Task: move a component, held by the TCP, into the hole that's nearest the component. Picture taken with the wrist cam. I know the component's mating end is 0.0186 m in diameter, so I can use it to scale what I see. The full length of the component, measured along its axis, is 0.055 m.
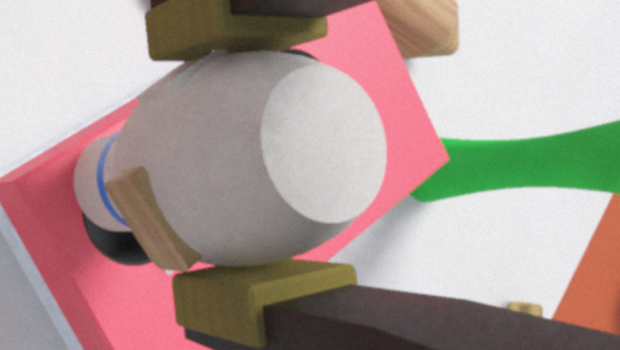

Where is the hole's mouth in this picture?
(135, 208)
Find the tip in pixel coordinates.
(116, 182)
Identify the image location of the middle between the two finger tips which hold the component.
(210, 162)
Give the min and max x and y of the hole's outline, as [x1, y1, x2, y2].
[85, 154, 181, 262]
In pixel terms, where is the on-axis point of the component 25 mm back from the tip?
(185, 169)
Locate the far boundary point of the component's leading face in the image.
(157, 182)
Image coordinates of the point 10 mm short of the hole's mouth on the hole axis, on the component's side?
(160, 208)
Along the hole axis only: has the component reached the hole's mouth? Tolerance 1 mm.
Yes
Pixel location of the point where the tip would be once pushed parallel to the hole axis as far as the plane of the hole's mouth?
(115, 183)
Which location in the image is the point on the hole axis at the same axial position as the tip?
(136, 208)
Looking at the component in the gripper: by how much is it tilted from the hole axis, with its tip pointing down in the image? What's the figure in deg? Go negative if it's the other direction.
3
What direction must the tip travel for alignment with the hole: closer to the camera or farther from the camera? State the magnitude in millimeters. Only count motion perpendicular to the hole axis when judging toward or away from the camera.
4.0 mm farther
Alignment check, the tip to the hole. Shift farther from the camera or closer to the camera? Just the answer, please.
Farther
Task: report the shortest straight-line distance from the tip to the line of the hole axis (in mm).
6.4
